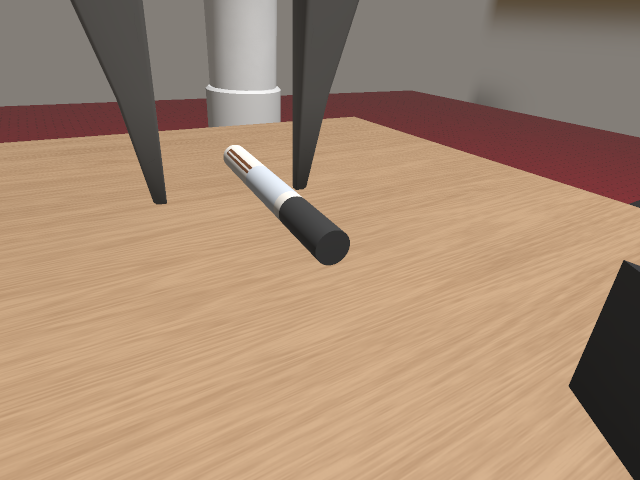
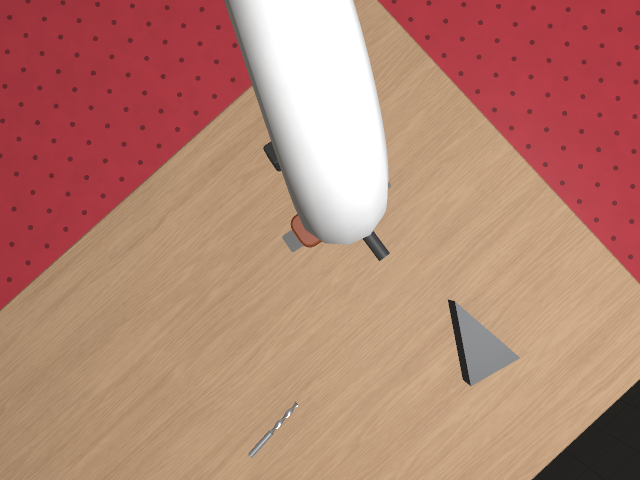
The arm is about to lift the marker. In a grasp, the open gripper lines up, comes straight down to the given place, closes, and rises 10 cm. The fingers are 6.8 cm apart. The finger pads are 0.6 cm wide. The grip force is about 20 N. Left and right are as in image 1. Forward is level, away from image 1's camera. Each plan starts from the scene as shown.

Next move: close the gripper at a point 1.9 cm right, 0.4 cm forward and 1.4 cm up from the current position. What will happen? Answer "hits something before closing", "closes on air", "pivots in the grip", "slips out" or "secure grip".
closes on air

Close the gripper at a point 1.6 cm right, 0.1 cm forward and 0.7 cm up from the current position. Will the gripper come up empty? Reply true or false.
true

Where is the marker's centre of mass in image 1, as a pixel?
(272, 191)

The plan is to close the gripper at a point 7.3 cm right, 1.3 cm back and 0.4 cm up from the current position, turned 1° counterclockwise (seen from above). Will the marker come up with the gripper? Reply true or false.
false

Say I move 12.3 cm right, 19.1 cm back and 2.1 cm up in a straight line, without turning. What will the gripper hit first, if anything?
The triangular plastic block

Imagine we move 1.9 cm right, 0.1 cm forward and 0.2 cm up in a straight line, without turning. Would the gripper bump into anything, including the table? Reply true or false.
false

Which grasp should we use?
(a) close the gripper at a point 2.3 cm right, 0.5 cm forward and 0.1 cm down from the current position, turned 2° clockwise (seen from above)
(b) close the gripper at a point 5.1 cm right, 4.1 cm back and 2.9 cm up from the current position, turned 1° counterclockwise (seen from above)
(a)

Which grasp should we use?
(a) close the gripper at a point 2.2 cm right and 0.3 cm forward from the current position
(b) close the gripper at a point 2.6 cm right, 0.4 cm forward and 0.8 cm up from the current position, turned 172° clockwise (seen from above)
(a)

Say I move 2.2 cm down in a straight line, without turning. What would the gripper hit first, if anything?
The table
